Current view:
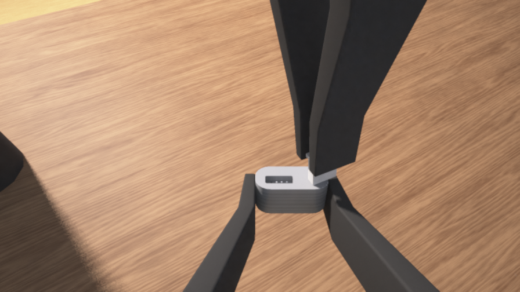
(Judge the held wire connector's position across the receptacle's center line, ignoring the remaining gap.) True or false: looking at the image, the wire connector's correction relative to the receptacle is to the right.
False

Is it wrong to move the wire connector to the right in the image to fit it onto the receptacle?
Yes

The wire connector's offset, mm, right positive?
20.5 mm

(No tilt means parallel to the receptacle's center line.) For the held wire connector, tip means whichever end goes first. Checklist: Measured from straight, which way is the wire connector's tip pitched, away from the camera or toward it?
The tip is pitched 7° away from the camera.

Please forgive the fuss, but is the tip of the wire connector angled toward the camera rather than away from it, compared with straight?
No

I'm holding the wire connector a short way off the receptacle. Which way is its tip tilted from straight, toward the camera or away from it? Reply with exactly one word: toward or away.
away

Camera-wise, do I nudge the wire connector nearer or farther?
nearer

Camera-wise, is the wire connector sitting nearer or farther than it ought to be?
farther

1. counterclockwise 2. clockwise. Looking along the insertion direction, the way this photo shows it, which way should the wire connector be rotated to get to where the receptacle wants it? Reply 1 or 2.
2

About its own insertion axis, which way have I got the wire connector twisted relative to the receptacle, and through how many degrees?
Counterclockwise, through 22 degrees.

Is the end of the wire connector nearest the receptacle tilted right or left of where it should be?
right

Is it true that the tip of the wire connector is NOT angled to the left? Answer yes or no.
yes
